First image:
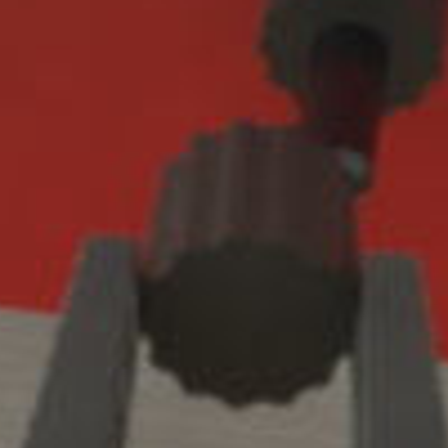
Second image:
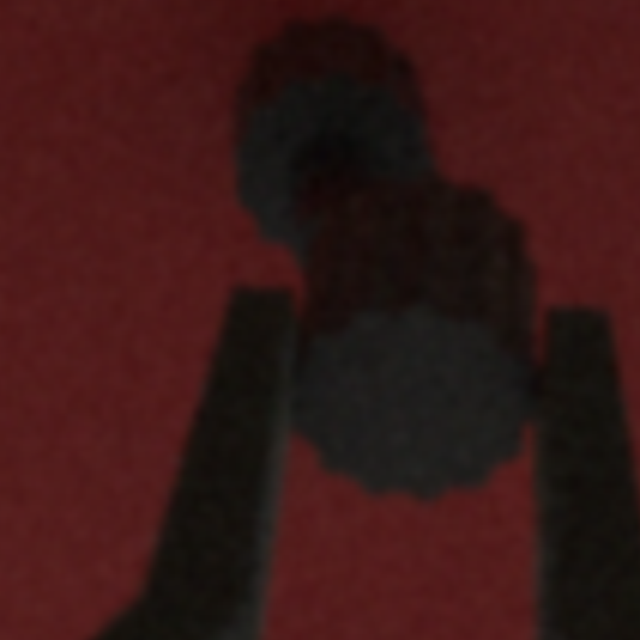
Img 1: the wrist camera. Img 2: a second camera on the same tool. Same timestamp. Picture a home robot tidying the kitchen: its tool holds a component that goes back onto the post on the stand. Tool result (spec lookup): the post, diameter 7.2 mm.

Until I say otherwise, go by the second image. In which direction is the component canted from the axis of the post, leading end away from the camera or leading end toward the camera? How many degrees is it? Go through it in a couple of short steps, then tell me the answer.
If it were straight, the component would be seen about 25° from end-on
It's seen about 36° from end-on
Its back end leans 36 - 25 = 11° away from the camera, so its leading end points toward the camera
Answer: 11 degrees toward
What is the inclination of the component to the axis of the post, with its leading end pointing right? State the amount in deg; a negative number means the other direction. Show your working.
Leading end at (421, 268)
10 mm back along its center line: (415, 353)
If it were straight, that would be at (430, 329)
The difference has a component of 17.4 px left
At about 14.39 px/mm, that's 17.4 / 14.39 = 1.2 mm
Its back end leans asin(1.2 / 10) = 7° that way, so its leading end points right
Answer: +7
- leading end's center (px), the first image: (255, 205)
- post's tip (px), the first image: (329, 186)
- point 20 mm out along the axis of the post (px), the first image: (300, 374)
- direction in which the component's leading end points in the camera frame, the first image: [0.07, -0.65, 0.76]
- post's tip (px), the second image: (340, 255)
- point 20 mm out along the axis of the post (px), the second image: (349, 380)
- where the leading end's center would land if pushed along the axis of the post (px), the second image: (418, 253)
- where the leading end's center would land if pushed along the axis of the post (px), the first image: (259, 180)
